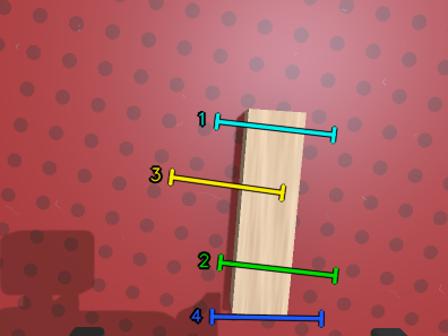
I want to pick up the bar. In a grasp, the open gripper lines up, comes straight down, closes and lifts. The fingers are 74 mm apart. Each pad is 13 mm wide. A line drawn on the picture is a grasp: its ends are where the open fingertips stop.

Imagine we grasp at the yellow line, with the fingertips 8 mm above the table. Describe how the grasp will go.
A finger hits the bar on the way in.
